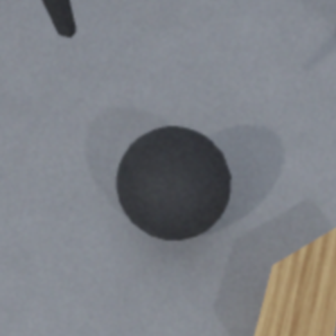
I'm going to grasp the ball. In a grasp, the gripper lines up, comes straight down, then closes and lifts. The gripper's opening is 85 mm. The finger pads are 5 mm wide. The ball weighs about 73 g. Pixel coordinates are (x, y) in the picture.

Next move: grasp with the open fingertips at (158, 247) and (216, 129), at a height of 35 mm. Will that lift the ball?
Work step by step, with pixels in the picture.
Way in: clear.
The fingers overlap it by 25 mm from their tips.
Width at the pads: 57 mm
Once gripped, the pads press on it about 20° from head-on.
Weight: about 73 g
Center of mass: (174, 183), 10 mm horizontally from the middle of where it's gripped
The pads can hold that.
Answer: Yes
